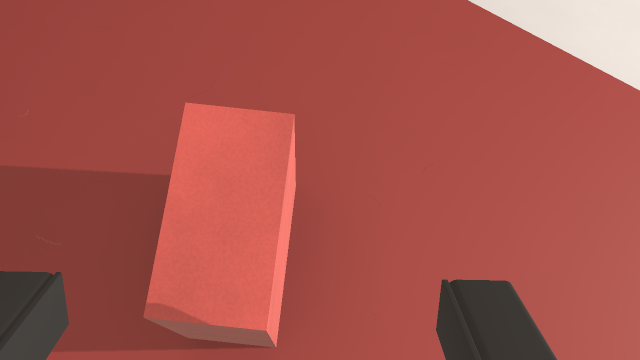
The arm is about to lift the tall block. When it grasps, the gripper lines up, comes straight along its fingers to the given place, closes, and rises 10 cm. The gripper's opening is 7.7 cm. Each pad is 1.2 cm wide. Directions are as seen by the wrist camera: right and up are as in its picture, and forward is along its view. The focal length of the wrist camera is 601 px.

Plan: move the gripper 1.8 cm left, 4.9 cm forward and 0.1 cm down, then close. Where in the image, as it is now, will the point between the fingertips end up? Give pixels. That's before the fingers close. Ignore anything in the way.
[210, 270]

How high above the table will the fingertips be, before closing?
4.0 cm

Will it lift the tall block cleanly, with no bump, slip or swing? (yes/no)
yes

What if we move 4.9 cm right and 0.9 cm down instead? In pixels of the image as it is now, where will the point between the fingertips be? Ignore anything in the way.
[488, 346]
